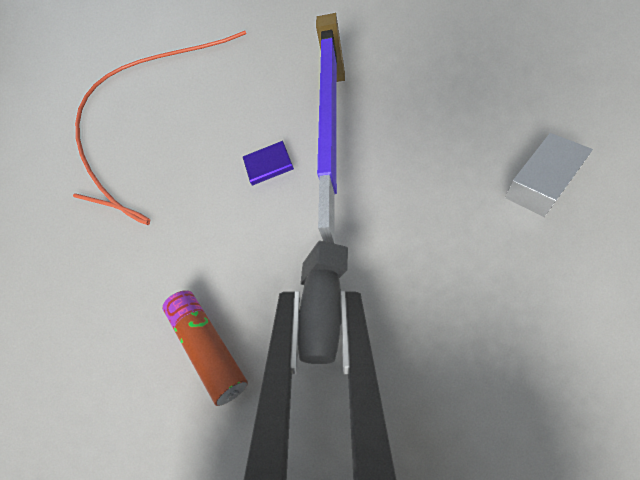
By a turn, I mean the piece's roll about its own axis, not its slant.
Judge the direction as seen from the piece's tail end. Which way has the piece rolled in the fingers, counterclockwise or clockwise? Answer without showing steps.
clockwise
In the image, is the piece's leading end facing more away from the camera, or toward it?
away
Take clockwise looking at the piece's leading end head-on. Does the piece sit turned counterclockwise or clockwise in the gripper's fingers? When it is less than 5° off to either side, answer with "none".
counterclockwise
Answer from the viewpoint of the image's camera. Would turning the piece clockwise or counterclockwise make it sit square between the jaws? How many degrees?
counterclockwise, 19°
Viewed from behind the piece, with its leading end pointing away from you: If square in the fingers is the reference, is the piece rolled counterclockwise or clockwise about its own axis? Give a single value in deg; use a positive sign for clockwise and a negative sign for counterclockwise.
19
